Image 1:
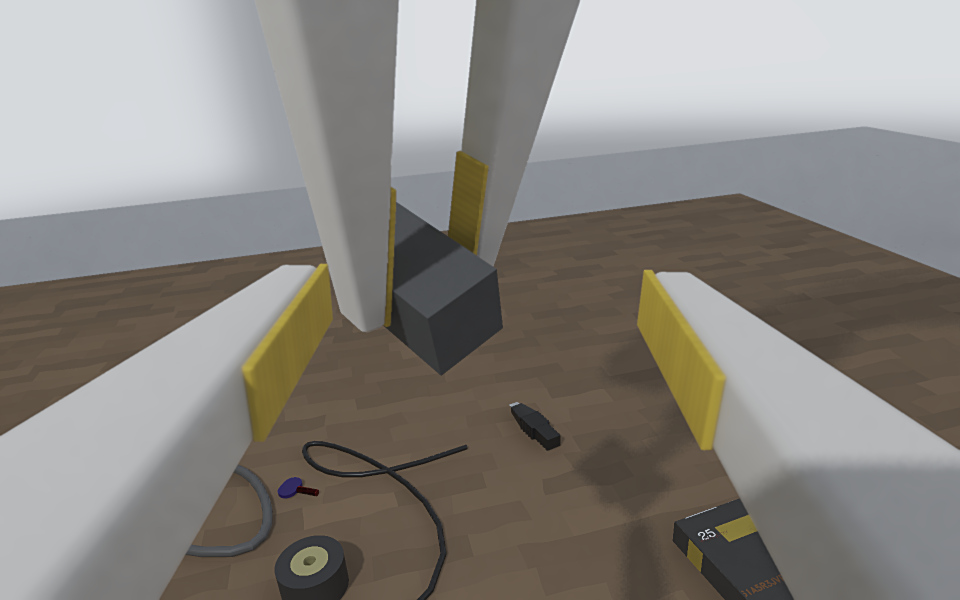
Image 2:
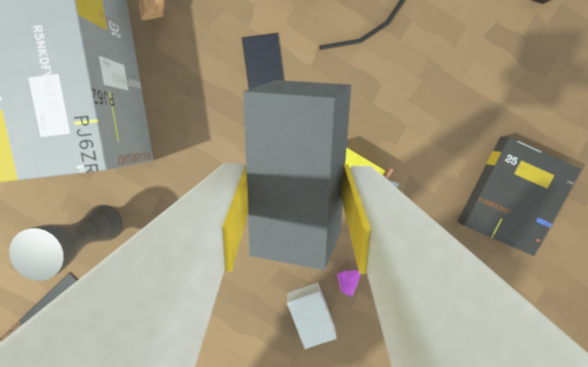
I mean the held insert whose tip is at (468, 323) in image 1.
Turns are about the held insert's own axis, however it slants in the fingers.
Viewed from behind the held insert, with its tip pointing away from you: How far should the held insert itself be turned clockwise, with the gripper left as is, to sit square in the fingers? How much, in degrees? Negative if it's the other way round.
-17
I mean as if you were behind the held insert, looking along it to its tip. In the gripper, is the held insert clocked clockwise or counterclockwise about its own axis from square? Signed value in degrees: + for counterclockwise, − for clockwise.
-17
